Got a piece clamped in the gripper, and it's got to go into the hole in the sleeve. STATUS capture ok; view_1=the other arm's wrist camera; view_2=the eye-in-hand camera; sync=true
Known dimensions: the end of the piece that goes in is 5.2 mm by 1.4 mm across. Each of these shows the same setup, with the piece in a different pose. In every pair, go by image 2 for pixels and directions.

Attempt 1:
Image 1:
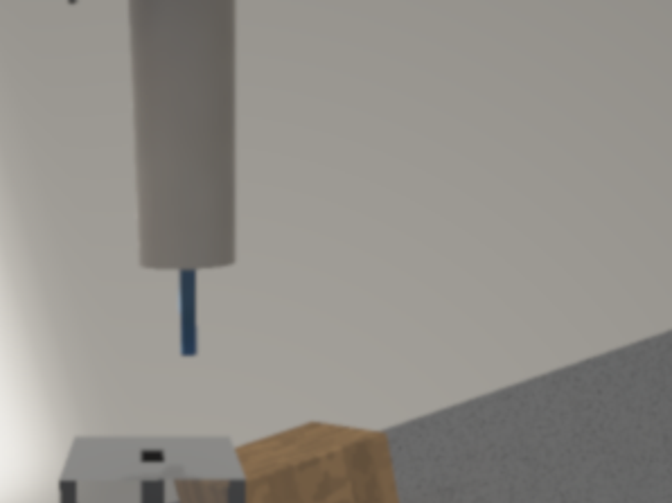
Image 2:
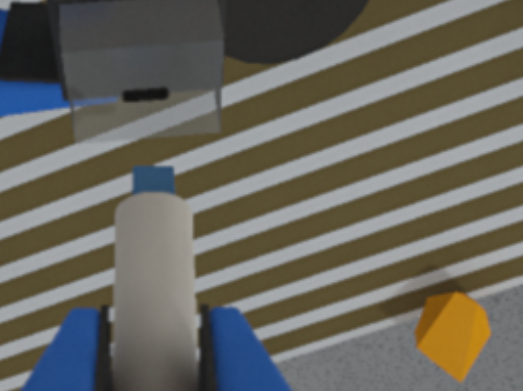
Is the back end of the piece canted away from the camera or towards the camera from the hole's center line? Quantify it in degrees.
Towards, 1.8°
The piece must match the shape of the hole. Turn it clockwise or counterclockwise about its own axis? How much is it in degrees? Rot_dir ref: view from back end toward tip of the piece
Counterclockwise, 1.6°
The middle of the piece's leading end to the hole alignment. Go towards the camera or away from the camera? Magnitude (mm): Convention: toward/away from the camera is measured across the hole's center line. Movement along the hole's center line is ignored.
Towards, 3.3 mm
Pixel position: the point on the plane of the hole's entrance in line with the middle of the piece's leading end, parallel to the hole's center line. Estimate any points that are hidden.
[147, 113]
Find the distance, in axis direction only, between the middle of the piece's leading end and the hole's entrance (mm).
9.2 mm

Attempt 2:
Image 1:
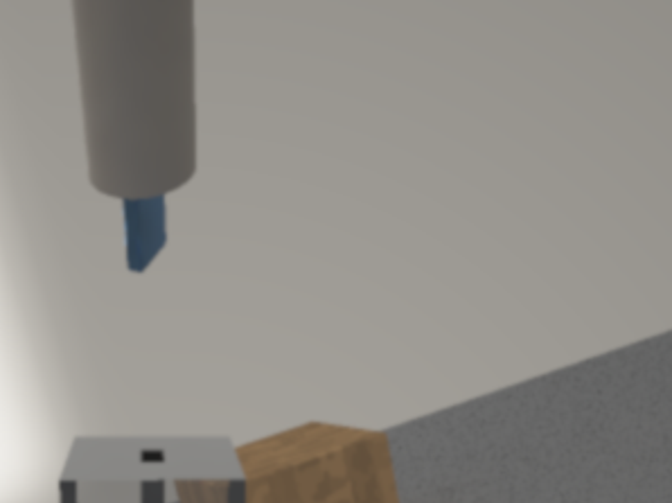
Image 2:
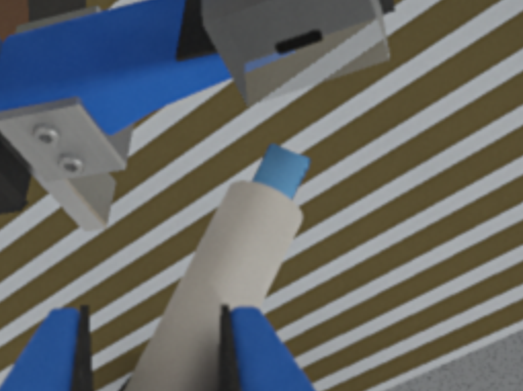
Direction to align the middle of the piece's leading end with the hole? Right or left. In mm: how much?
Right, 2.3 mm
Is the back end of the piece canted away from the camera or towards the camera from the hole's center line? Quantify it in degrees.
Away, 4.7°
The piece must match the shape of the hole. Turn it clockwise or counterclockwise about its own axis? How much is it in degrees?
Counterclockwise, 25.3°
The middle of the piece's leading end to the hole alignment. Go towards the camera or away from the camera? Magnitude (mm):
Towards, 0.3 mm
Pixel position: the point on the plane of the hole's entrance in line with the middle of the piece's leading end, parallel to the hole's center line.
[280, 47]
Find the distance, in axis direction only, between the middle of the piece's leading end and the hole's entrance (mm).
16.8 mm

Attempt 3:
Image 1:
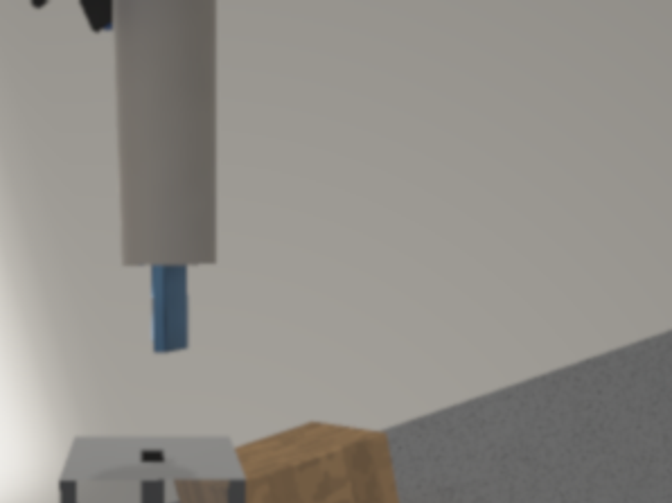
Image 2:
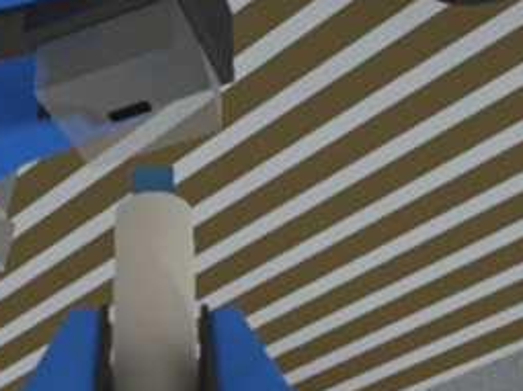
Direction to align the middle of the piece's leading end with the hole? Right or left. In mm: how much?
Left, 3.2 mm
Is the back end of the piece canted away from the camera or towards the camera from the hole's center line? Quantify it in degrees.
Towards, 1.7°
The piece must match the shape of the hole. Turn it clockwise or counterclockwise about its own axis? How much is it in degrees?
Counterclockwise, 24.7°
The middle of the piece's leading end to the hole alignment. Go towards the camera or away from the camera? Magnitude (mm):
Towards, 0.4 mm
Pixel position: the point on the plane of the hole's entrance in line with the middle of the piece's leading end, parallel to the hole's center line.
[154, 115]
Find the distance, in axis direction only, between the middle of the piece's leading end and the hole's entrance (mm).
8.9 mm

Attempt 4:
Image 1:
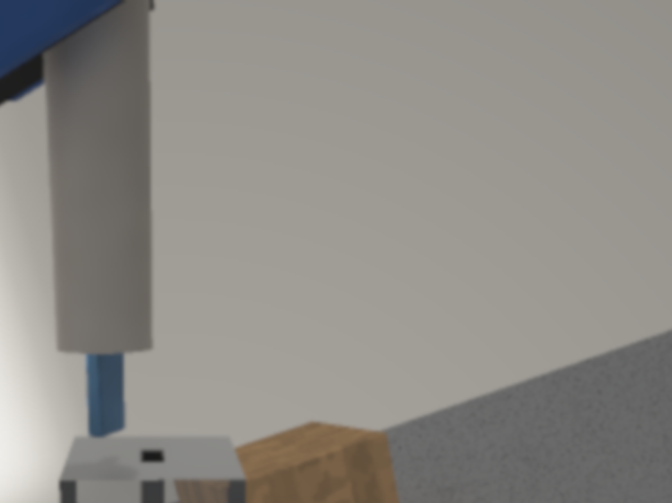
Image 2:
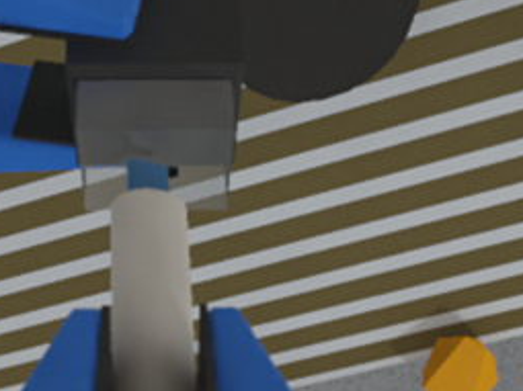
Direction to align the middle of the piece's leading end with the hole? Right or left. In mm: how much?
Right, 1.1 mm
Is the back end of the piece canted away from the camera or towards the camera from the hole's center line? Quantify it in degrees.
0.0°
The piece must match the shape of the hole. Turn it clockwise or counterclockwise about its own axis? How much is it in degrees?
Counterclockwise, 22.7°
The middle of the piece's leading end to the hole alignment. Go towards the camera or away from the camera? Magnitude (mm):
Away, 4.0 mm
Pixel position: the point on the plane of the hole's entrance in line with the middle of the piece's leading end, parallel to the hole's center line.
[147, 150]
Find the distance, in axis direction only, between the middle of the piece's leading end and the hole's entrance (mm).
2.3 mm

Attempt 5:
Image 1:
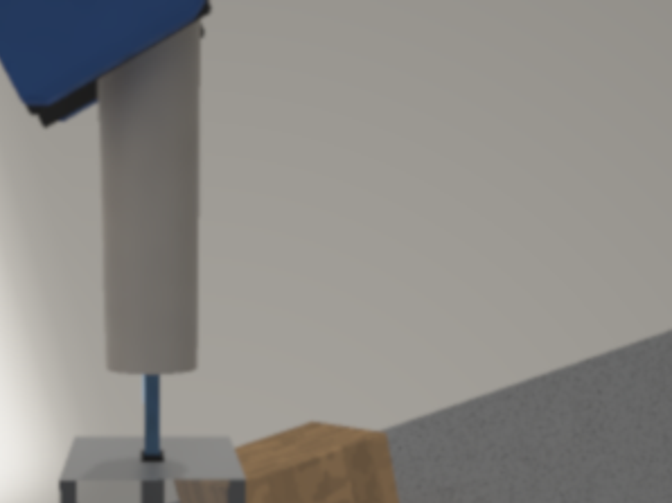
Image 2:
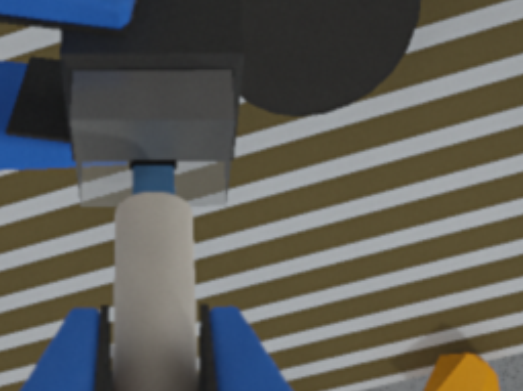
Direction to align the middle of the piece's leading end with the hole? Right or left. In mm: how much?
0.0 mm
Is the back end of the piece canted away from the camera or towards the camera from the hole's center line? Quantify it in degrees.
0.0°
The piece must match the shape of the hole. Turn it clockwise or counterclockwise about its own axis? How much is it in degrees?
0.0°
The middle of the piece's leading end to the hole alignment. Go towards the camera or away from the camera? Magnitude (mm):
0.0 mm
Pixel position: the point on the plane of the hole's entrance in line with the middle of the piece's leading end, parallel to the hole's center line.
[153, 165]
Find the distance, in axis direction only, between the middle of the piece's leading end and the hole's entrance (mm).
0.6 mm
